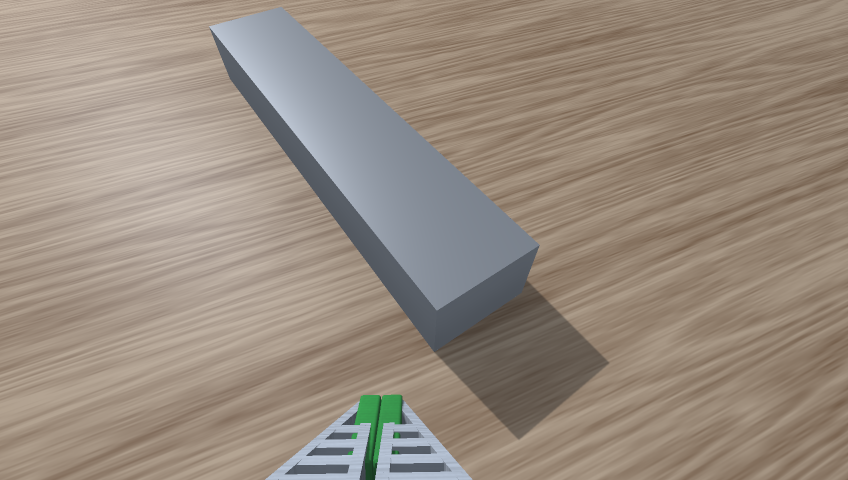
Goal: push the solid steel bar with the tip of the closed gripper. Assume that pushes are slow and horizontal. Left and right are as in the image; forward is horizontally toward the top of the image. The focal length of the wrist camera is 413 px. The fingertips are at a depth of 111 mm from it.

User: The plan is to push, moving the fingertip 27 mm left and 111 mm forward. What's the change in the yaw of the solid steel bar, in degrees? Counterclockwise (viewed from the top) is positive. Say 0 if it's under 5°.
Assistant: 10
